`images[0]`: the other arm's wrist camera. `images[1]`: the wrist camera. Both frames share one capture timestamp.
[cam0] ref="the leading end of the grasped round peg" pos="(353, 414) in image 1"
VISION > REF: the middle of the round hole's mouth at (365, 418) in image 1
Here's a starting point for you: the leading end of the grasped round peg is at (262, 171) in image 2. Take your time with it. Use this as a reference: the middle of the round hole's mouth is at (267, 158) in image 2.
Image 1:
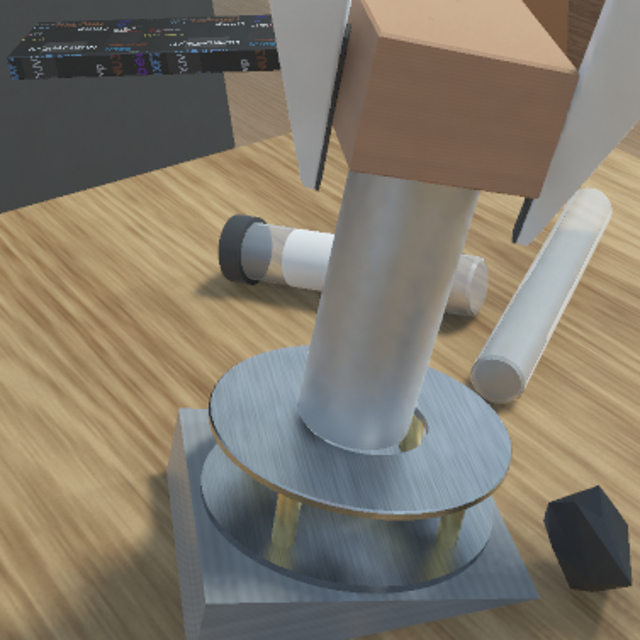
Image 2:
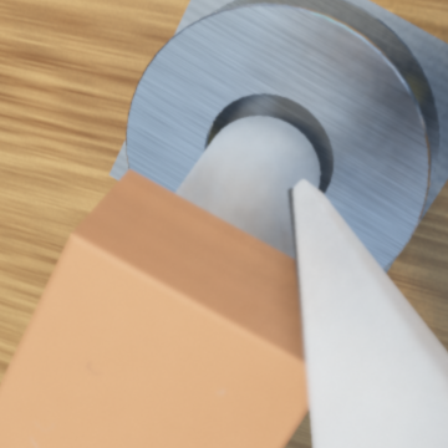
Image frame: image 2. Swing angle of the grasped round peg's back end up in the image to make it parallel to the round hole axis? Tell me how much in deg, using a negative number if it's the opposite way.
0
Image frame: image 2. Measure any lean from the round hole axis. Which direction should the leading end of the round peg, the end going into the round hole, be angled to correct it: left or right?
right
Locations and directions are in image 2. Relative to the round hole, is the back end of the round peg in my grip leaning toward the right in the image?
Yes
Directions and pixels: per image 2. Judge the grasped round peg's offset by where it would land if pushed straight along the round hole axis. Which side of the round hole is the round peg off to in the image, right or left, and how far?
Left, 0.9 mm
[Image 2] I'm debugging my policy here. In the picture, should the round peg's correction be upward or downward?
Upward
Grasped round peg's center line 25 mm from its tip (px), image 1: (379, 317)
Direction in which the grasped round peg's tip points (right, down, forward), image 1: [-0.27, 0.74, 0.61]
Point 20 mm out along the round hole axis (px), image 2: (241, 191)
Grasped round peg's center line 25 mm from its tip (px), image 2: (238, 217)
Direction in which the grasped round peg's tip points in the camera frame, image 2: [0.22, -0.30, 0.93]
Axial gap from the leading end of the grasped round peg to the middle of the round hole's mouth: 1.3 mm
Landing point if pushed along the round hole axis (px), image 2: (263, 169)
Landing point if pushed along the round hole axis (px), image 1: (353, 418)
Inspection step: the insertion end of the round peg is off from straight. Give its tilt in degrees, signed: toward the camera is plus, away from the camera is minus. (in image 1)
-4°
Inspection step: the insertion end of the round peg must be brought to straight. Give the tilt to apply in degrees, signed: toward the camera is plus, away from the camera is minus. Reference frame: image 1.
4°
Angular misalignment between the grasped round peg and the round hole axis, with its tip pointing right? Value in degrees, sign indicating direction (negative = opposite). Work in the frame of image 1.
-3
